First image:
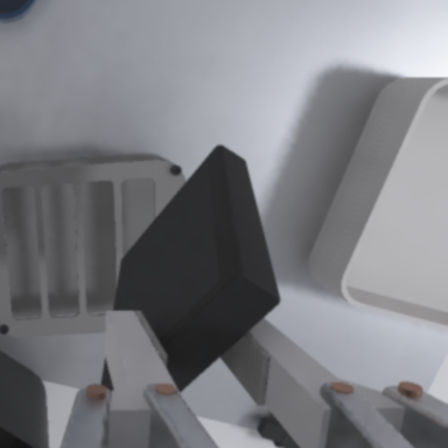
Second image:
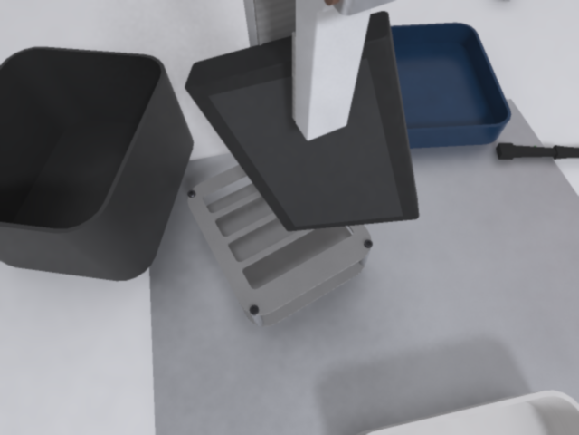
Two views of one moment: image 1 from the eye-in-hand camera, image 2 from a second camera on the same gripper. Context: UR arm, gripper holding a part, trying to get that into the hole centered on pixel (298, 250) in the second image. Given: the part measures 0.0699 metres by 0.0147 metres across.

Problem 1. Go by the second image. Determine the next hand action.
Swing the part's back end 18° right and 3° closer to the camera, pivoting on its leading end. Roll it 35° counterclockwise, as seen from its back end. Shift the part 26.8 mm left and 5.8 mm closer to the camera. Then slide it straight in.
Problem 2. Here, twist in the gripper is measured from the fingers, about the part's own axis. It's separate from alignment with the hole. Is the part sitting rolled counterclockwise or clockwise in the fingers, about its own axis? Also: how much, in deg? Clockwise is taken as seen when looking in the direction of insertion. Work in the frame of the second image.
29° clockwise
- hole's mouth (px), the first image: (138, 247)
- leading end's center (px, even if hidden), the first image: (179, 215)
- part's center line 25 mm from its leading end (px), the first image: (179, 242)
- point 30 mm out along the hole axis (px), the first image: (150, 265)
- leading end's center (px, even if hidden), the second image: (349, 214)
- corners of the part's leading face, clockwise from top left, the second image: (289, 210), (416, 196), (418, 219), (286, 231)
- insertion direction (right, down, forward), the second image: [0.03, 0.49, 0.87]
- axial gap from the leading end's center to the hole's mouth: 38.9 mm
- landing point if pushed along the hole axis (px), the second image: (343, 245)
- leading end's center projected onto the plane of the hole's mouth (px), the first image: (160, 198)
